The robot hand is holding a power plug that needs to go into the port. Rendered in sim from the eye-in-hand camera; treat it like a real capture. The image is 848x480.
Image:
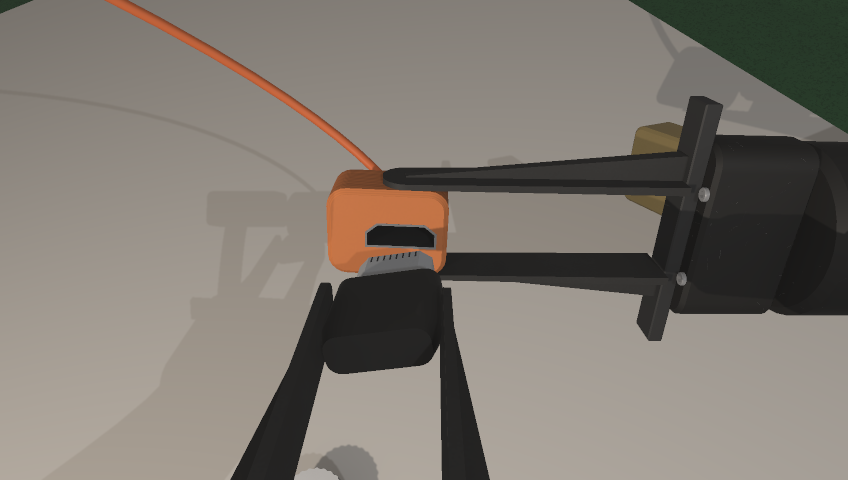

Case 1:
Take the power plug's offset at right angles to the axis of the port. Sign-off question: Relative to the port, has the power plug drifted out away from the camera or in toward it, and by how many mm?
In toward the camera, 2.0 mm
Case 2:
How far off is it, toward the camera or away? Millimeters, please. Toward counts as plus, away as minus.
+2.0 mm
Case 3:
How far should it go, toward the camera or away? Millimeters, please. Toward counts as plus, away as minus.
-2.0 mm
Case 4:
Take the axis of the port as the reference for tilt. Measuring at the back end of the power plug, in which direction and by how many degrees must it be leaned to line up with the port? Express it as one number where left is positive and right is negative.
-2°
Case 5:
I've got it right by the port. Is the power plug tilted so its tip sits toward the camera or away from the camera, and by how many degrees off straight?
Tip away from the camera, 3°
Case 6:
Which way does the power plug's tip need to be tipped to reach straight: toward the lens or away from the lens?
Toward the lens, by 3°.
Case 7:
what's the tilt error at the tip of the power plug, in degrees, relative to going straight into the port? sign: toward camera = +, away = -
-3°
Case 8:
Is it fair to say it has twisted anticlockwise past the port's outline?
Yes
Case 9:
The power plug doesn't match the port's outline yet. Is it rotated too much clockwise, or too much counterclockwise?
It's rotated too much counterclockwise.
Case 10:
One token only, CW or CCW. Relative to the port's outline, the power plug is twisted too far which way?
CCW
